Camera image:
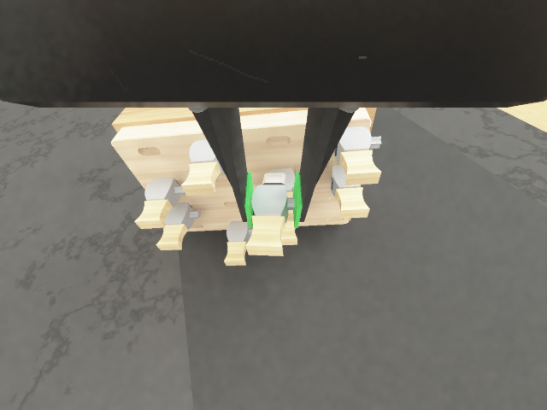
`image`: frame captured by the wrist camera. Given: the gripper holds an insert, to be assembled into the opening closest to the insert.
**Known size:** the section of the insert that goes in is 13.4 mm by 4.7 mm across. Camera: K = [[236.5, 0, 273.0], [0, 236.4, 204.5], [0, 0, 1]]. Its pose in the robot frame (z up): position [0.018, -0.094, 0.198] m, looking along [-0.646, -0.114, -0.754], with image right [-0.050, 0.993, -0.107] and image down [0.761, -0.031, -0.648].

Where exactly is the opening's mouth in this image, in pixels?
(278, 140)

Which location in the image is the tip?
(274, 175)

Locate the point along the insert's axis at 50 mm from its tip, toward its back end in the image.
(265, 244)

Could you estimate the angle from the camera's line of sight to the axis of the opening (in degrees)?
34°

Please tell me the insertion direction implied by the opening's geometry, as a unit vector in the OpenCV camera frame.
[0.02, -0.76, 0.65]

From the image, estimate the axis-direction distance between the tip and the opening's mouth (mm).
20.0 mm

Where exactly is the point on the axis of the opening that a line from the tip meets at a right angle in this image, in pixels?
(278, 161)

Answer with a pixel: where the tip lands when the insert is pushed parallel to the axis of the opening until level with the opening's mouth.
(275, 155)

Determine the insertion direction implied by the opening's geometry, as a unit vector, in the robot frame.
[-1.00, -0.03, 0.00]

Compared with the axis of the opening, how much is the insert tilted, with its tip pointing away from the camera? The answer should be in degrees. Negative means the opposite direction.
1

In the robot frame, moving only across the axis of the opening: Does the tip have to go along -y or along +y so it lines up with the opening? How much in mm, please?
+y, 3.0 mm

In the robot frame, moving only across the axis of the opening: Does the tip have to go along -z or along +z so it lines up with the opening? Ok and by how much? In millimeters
+z, 11.0 mm

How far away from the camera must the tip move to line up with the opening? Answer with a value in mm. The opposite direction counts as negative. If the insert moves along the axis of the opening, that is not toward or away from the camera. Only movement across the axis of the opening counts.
-11.2

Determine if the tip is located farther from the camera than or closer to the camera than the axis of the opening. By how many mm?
Farther, 11.2 mm

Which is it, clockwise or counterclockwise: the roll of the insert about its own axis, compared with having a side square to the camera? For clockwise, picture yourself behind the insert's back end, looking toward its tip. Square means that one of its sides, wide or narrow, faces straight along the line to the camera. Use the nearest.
Counterclockwise

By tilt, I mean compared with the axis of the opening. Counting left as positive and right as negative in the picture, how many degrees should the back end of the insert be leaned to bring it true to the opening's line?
-4°

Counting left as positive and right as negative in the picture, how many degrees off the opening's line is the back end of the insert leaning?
4°

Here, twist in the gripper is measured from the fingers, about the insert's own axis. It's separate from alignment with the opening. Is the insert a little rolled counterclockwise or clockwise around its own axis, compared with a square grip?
Counterclockwise

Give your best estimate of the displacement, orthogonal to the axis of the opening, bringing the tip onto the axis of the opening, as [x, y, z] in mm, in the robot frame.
[-0.1, 3.0, 11.0]
